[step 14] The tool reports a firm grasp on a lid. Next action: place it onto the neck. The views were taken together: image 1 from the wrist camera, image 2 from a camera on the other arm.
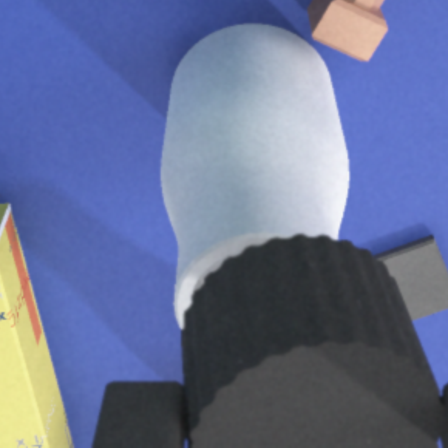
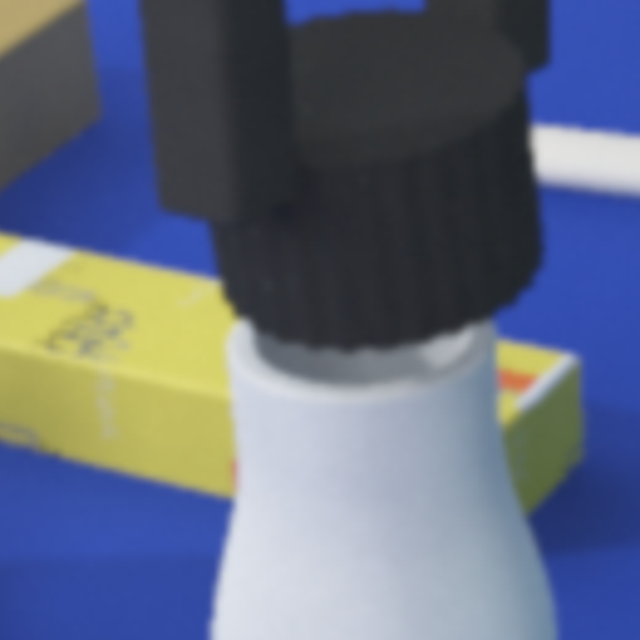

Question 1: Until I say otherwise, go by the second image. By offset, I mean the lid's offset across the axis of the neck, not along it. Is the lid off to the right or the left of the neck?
It's off to the right.
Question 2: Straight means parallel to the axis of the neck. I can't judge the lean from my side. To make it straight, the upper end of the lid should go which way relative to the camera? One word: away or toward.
away
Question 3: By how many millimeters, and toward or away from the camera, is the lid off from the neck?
6.8 mm toward the camera.
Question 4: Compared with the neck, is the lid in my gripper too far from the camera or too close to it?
It's too close to the camera.
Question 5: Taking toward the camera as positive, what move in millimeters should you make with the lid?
-6.8 mm
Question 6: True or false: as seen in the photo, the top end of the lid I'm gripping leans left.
True
